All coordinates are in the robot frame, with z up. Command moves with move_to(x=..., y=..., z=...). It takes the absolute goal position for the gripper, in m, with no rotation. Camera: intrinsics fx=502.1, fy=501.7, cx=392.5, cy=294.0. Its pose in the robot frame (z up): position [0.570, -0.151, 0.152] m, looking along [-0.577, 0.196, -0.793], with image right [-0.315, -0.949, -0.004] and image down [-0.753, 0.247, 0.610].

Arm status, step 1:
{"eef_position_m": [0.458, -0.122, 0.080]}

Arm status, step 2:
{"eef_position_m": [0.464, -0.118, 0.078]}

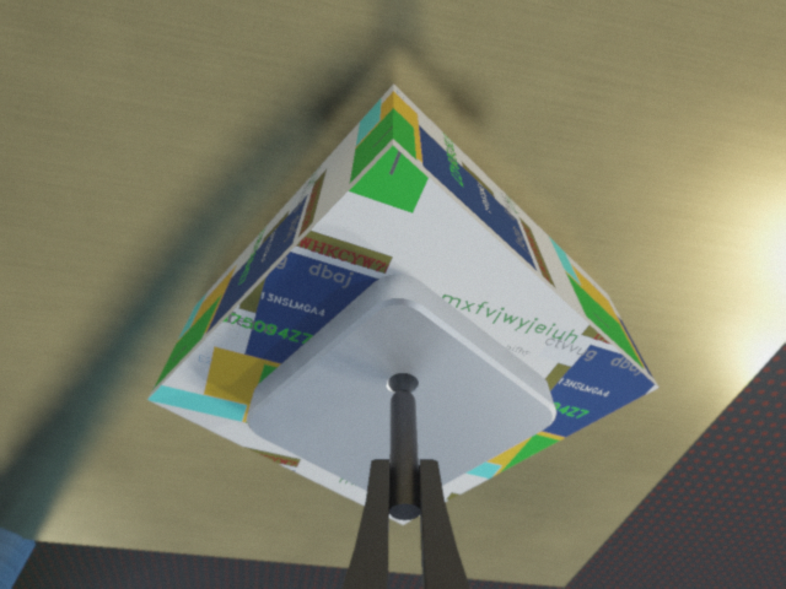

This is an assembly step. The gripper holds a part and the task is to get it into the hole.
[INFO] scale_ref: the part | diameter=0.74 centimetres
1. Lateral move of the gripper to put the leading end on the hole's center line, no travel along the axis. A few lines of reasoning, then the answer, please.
Now at [0.464, -0.118, 0.078]
Move by [0.001, 0.000, 0.000]
x: 0.464 + 0.001 = 0.465
y: -0.118 + 0.000 = -0.118
z: 0.078 + 0.000 = 0.078
Answer: move_to(x=0.465, y=-0.118, z=0.078)
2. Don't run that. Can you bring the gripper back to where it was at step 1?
move_to(x=0.458, y=-0.122, z=0.080)
